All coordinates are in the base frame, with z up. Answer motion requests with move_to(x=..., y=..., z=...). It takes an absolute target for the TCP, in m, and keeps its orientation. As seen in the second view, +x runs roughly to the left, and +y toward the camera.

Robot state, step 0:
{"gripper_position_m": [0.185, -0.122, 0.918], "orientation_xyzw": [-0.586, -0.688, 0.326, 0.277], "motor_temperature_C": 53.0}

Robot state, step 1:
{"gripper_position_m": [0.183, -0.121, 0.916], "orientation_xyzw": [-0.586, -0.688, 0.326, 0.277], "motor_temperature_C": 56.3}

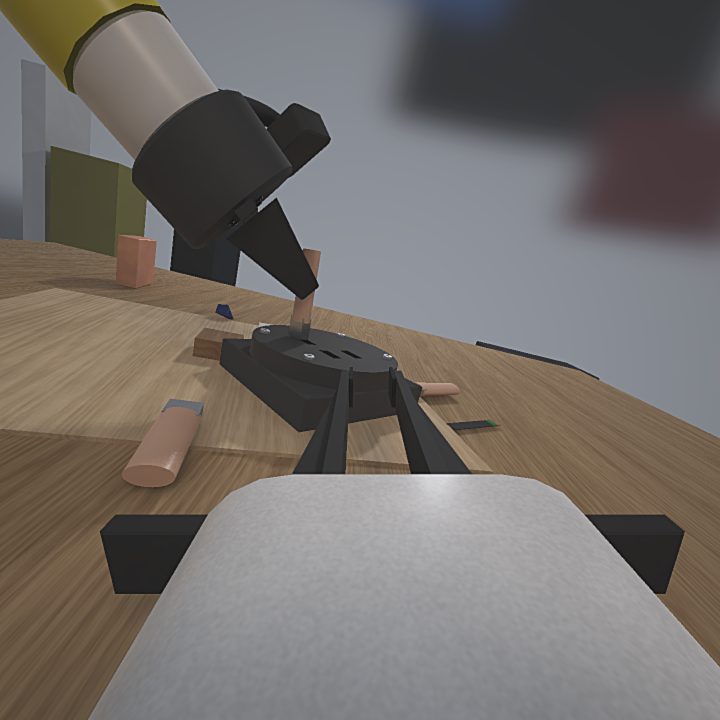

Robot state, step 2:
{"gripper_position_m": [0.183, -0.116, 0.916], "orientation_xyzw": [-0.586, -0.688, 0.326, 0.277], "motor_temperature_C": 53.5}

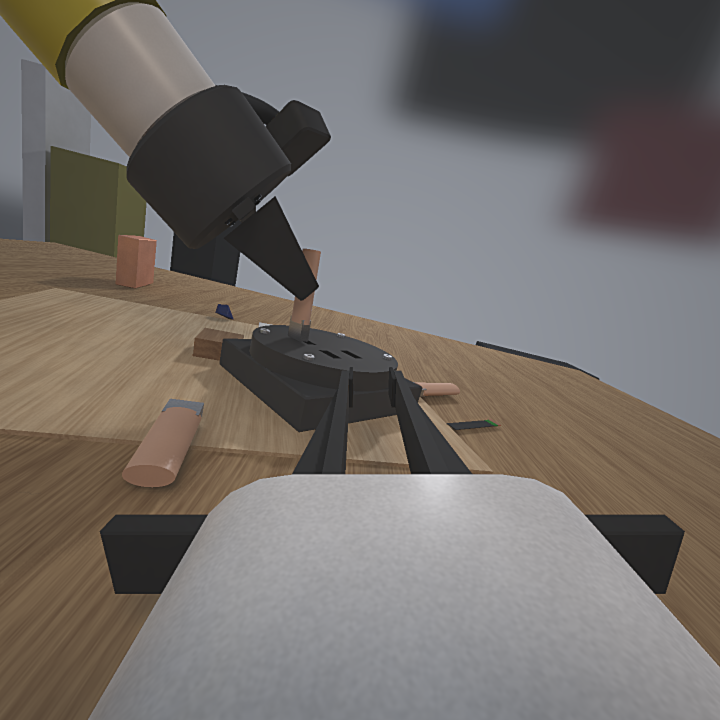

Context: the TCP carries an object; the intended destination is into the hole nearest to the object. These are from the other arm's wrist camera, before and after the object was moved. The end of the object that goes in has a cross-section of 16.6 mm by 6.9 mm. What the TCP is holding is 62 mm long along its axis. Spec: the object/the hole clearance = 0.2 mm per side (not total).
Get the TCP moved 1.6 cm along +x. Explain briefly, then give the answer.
Now at [0.183, -0.116, 0.916]
Move by [0.016, 0.000, 0.000]
x: 0.183 + 0.016 = 0.199
y: -0.116 + 0.000 = -0.116
z: 0.916 + 0.000 = 0.916
So: move_to(x=0.199, y=-0.116, z=0.916)

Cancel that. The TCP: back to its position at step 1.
move_to(x=0.183, y=-0.121, z=0.916)
